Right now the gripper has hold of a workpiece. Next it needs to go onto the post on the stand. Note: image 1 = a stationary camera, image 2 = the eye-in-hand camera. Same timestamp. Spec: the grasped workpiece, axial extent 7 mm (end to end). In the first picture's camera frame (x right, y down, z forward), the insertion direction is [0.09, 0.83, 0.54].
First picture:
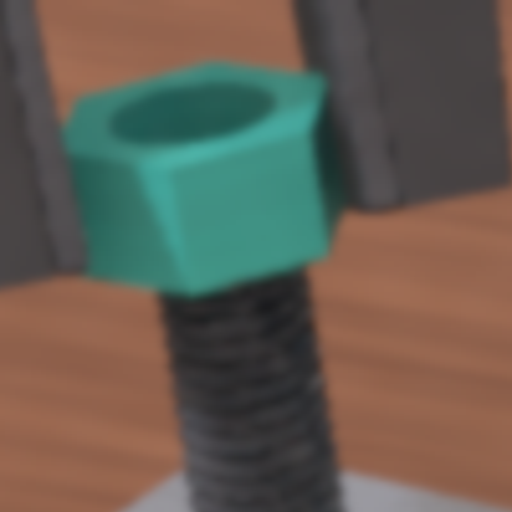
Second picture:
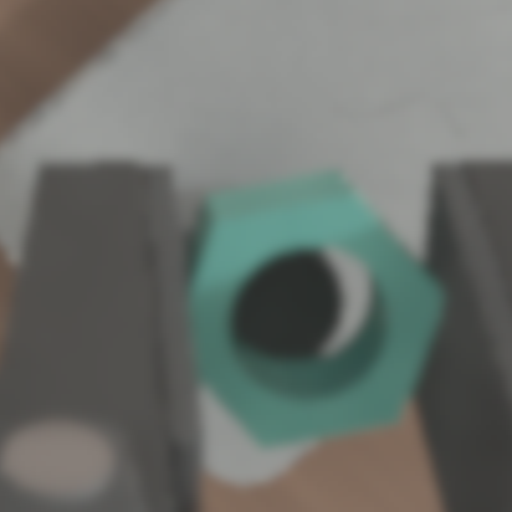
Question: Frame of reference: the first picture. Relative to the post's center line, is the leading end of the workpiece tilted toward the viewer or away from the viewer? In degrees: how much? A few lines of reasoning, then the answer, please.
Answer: If it were straight, the workpiece would be seen about 65° from end-on
It's seen about 69° from end-on
Its tail end leans 69 - 65 = 4° away from the viewer, so its leading end points toward the viewer
=> 4° toward

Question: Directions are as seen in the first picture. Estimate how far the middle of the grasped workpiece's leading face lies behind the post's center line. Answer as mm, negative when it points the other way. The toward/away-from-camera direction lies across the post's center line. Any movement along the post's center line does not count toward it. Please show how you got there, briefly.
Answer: The first picture: leading end at (213, 242), post at (226, 243)
The second picture: leading end at (292, 289), post at (277, 304)
Let g be the gap along the axis, d the offset away from the first picture's camera, and s the offset to the right in the first picture
s ≈ -0.6 mm
In the first picture it looks 0.2 mm out along the axis: 0.9 g + 0.43 d = 0.2
In the second picture it looks -0.3 mm out along the axis: 0.23 g + 0.78 d - 0.59 s = -0.3
Solving: g = 0.7 mm, d = -1.1 mm
=> -1.1

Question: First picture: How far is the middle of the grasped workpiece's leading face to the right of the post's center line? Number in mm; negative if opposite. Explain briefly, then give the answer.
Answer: Leading end at (213, 242), post at (226, 243)
Gap along the axis ≈ 0.7 mm
Pushed straight on, it lands at (215, 254)
Its miss has a component of 12.6 px to the left
Scale that way ≈ 20.12 px/mm
Offset = 12.6 / 20.12 = 0.6 mm
=> -0.6
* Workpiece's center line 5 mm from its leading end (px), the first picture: (197, 148)
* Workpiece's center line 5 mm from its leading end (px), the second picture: (303, 314)
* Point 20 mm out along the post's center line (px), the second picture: (328, 389)
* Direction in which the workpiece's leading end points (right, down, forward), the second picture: [0.02, -0.17, 0.99]
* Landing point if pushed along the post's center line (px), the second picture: (291, 286)
